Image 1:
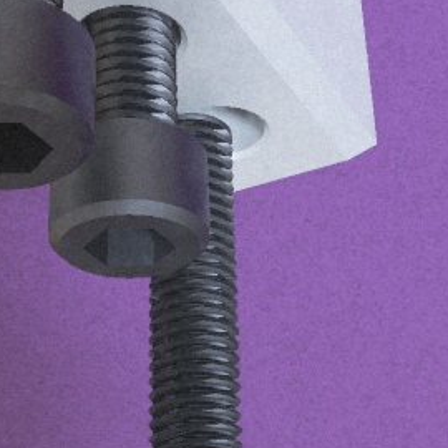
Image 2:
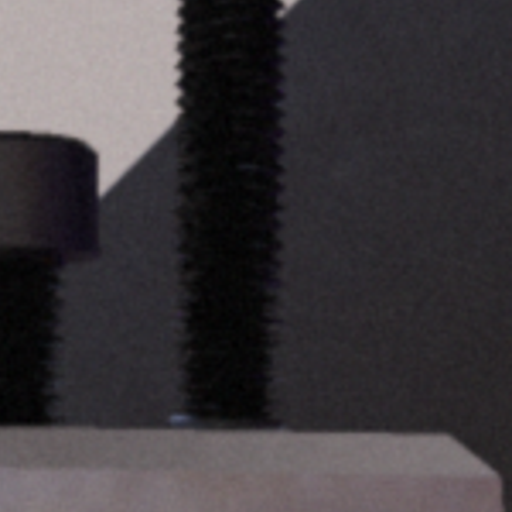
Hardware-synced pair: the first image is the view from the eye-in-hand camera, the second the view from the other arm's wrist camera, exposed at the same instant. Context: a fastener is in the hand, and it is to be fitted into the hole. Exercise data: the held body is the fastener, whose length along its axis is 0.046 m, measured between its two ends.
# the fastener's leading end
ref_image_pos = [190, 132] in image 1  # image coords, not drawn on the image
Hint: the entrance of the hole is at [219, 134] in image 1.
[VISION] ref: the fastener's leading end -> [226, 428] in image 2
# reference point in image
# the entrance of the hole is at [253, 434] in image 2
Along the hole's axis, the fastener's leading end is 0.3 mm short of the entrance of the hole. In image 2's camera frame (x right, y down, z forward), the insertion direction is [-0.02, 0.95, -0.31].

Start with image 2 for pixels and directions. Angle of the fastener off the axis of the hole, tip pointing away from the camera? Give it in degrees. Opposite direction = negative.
2

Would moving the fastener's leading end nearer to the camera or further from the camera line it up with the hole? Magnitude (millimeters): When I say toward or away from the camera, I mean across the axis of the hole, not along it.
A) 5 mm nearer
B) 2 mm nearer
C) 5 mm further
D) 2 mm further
D

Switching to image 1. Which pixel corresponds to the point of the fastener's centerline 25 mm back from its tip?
[194, 386]

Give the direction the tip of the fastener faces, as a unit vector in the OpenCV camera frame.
[-0.04, -0.91, 0.41]

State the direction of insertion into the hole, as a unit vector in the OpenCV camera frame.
[-0.06, -0.89, 0.44]

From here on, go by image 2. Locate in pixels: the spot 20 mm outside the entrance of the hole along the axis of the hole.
[245, 139]

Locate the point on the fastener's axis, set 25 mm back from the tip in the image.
[230, 57]

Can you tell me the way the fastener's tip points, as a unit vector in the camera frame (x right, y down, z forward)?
[-0.05, 0.96, -0.28]

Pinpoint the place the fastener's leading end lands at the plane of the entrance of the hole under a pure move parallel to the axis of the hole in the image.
[227, 433]

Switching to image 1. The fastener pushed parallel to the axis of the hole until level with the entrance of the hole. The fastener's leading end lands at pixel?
[190, 129]

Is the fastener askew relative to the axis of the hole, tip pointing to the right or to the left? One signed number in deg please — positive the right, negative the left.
1
